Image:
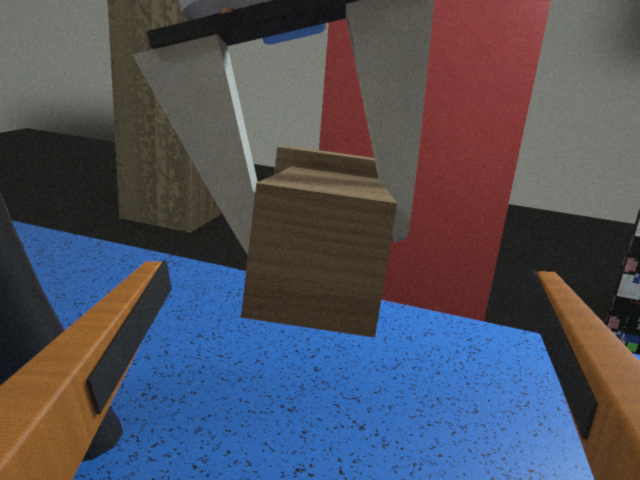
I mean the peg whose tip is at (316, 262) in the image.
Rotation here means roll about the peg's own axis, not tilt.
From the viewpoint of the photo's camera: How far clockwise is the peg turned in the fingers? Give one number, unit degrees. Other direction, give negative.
20
